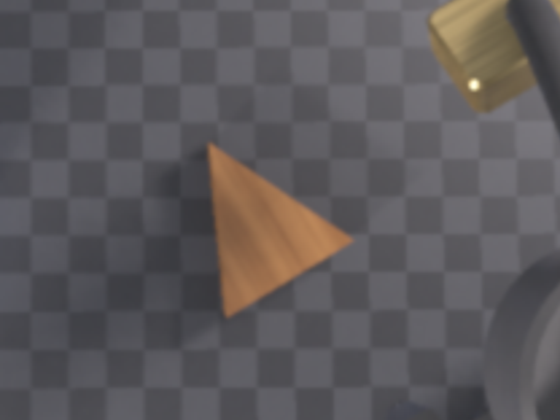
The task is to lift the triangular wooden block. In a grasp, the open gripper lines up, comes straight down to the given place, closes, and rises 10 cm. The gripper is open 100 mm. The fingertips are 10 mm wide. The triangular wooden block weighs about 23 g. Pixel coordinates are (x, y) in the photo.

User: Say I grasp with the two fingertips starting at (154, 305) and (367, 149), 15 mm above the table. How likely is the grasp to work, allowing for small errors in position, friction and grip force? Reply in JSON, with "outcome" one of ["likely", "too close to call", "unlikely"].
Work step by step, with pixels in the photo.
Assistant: Way in: clear.
The fingers overlap it by 9 mm from their tips.
Width at the pads: 40 mm
Once gripped, the pads press on it about 25° from head-on.
Weight: about 23 g
Center of mass: (261, 232), 2 mm horizontally from the middle of where it's gripped
The pads can hold that.
Answer: {"outcome": "likely"}
